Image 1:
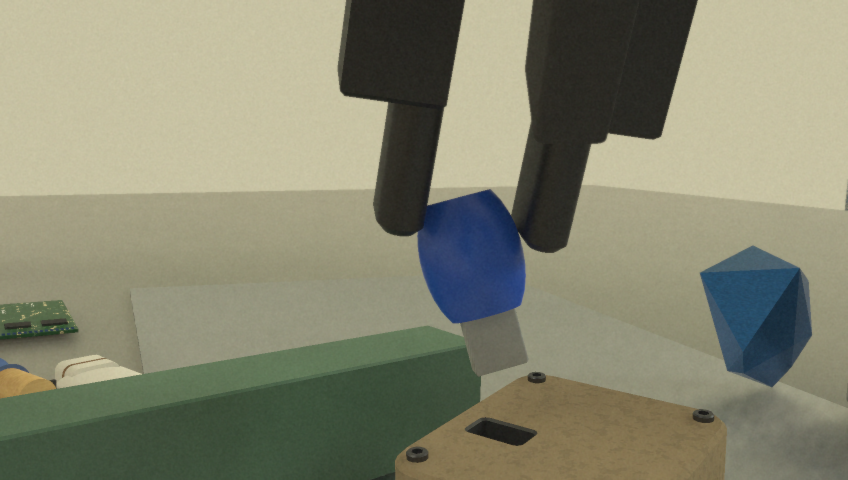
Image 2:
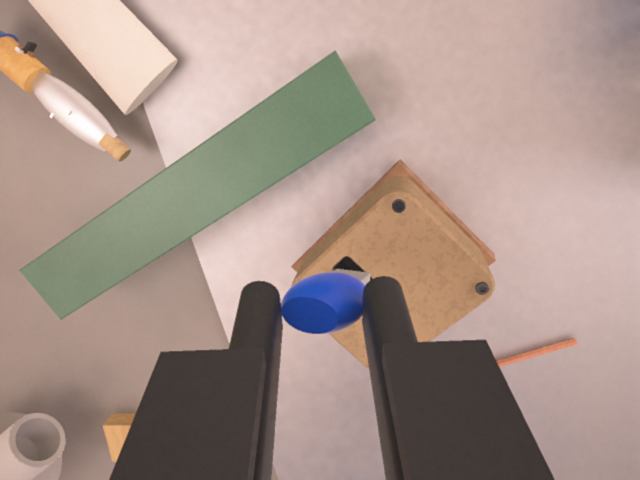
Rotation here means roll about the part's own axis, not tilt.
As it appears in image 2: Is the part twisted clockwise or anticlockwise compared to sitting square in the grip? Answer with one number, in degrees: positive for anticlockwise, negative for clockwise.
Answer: -4
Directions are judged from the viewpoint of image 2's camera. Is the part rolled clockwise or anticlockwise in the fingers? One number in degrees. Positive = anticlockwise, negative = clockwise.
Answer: -4
